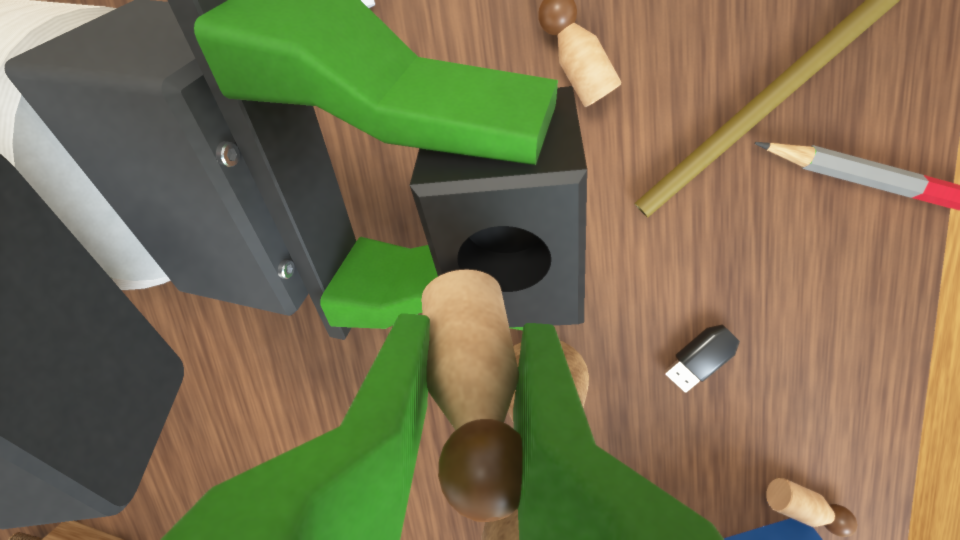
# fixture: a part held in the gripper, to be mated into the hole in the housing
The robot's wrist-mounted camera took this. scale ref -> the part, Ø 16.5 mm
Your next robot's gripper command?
Tilt the part's tail end 11 degrees left, pivoting on its leading end. Shift the part 8.1 mm right and 9.3 mm closer to the camera. Then slide it straight in.
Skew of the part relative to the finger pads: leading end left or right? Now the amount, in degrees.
Left, 11 degrees
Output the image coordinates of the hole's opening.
(504, 261)
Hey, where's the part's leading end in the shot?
(461, 295)
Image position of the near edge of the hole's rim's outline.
(508, 226)
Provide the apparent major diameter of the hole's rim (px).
94 px
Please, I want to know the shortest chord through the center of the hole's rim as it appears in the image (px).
66 px
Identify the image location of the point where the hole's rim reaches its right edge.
(550, 264)
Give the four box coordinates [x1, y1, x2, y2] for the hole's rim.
[457, 226, 551, 292]
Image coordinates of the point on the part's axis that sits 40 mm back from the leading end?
(489, 498)
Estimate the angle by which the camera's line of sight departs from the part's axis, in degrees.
50 degrees
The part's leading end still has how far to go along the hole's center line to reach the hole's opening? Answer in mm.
1.6 mm
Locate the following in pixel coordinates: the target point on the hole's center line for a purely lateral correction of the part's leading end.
(503, 267)
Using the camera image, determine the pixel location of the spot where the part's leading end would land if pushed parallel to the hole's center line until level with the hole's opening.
(462, 289)
